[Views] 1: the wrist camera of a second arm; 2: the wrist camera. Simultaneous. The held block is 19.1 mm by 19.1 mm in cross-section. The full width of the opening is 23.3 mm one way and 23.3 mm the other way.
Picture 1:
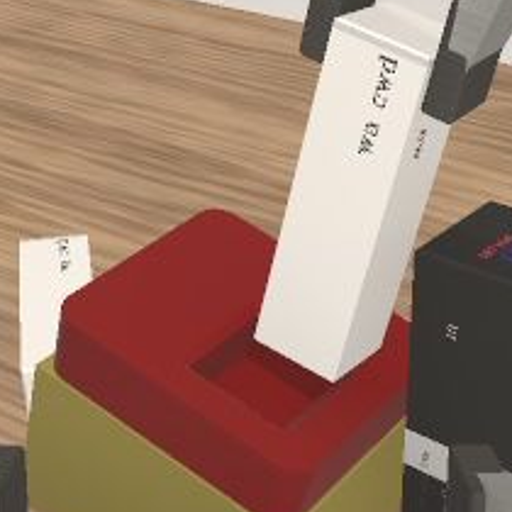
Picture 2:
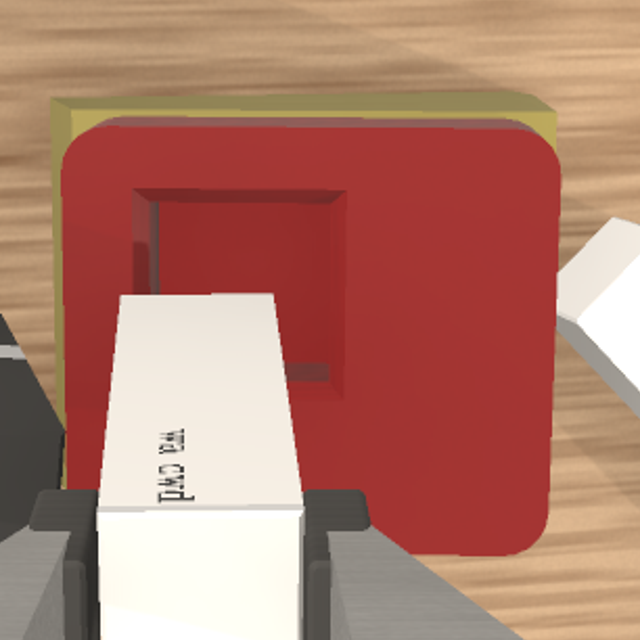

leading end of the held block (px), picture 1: [317, 345]
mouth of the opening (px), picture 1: [270, 363]
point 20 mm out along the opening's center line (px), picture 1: [292, 288]
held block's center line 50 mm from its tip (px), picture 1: [381, 119]
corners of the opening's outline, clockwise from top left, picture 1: [190, 360], [257, 309], [348, 367], [283, 423]
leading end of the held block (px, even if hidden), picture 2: [197, 364]
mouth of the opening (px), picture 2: [238, 295]
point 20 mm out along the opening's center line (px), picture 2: [228, 324]
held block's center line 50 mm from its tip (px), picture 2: [200, 528]
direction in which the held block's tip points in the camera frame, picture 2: [-0.03, -0.34, 0.94]
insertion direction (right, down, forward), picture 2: [0.06, -0.21, 0.97]
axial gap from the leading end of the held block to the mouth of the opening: 3.4 mm
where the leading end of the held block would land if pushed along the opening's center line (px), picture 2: [199, 359]
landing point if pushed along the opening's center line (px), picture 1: [313, 357]

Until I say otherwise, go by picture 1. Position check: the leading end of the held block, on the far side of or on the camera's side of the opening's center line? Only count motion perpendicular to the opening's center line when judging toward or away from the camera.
far side

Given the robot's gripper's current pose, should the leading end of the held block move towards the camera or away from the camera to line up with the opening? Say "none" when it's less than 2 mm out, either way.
towards

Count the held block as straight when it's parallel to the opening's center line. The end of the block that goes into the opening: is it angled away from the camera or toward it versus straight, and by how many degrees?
Toward the camera, 9°

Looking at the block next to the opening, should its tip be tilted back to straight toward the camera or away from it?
Its tip should be tilted back away from the camera.
